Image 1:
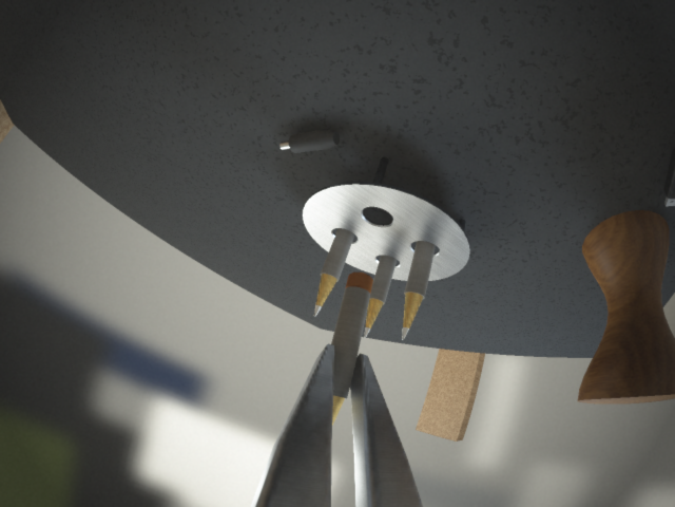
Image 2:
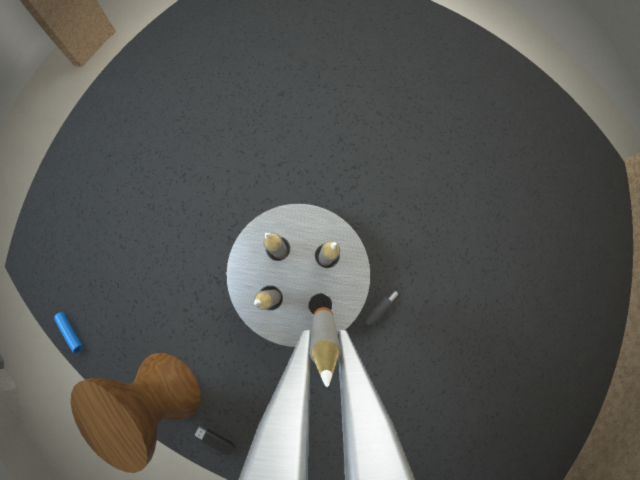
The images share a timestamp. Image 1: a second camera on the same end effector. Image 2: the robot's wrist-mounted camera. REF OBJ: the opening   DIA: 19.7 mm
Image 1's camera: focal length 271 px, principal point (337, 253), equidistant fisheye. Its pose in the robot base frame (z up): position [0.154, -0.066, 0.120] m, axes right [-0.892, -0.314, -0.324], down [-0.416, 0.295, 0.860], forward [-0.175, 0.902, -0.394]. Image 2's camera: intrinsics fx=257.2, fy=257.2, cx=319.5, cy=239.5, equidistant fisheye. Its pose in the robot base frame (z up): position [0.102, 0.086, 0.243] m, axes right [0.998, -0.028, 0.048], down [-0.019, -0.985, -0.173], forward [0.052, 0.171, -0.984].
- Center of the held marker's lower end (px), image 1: (361, 277)
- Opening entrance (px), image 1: (377, 217)
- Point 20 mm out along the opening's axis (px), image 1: (368, 245)
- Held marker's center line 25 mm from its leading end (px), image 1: (351, 321)
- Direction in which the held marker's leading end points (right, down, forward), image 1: [0.23, -0.84, 0.50]
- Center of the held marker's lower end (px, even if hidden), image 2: (323, 316)
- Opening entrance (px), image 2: (320, 305)
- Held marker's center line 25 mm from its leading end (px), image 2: (324, 327)
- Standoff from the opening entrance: 42 mm
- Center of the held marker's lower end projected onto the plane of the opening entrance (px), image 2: (320, 310)
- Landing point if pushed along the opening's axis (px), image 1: (380, 214)
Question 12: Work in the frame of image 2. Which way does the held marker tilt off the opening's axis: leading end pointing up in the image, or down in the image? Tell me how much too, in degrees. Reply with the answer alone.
7° up
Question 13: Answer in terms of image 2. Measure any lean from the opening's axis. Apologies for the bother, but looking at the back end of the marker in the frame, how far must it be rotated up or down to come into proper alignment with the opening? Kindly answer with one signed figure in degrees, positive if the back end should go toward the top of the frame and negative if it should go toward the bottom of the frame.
+7°
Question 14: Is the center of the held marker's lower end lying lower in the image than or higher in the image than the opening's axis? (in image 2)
Lower
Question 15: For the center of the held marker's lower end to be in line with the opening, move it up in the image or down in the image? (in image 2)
Up
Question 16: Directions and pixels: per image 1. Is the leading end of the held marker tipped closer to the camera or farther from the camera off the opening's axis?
Farther
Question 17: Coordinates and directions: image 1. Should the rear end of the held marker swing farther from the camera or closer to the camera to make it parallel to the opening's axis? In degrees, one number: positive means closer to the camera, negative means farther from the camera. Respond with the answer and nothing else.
-6
